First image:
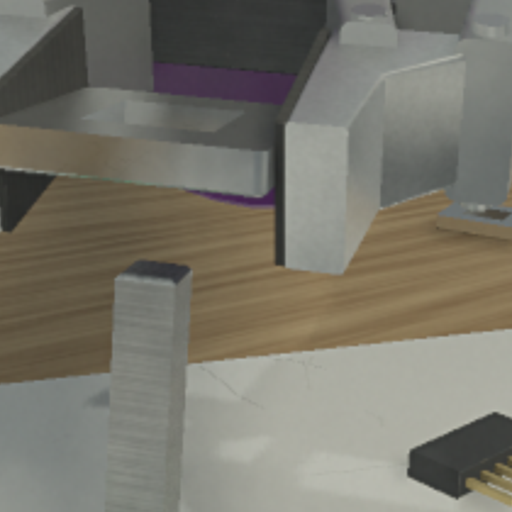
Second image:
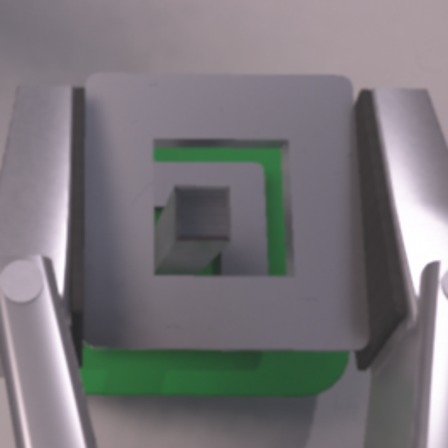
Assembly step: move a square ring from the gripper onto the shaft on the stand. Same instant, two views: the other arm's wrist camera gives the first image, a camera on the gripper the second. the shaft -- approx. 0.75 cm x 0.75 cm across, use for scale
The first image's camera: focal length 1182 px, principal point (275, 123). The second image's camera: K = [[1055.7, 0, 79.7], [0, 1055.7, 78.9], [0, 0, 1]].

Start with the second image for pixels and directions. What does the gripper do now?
It's lined up and straight, so slide it straight on.
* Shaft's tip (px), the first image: (154, 268)
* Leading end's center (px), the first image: (164, 155)
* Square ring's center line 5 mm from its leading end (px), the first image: (166, 115)
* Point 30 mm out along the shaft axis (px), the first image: (166, 23)
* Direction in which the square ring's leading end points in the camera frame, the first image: [-0.06, 0.98, 0.17]
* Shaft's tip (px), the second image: (203, 212)
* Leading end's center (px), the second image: (217, 213)
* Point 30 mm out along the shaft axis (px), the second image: (234, 168)
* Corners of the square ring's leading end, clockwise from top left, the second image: (85, 84), (342, 86), (359, 351), (83, 349)
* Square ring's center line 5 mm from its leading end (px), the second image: (222, 206)
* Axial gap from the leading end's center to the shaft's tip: 13.7 mm
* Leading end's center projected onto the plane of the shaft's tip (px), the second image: (204, 229)
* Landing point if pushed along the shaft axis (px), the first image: (159, 263)
